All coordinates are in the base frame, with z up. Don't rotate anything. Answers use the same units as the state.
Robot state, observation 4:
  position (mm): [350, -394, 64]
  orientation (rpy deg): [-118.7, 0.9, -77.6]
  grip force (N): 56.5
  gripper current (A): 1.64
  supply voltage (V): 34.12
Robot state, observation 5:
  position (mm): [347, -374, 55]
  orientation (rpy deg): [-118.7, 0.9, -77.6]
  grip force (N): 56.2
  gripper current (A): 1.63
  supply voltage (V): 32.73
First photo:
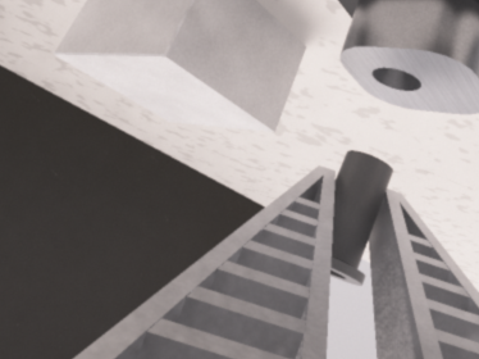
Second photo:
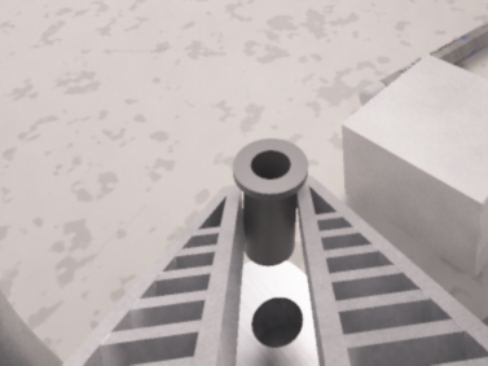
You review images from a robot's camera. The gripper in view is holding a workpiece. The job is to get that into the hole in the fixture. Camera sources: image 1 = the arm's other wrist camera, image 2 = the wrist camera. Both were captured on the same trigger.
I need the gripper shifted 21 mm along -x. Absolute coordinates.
[326, -374, 55]
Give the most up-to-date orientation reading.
[-118.7, 0.9, -77.6]
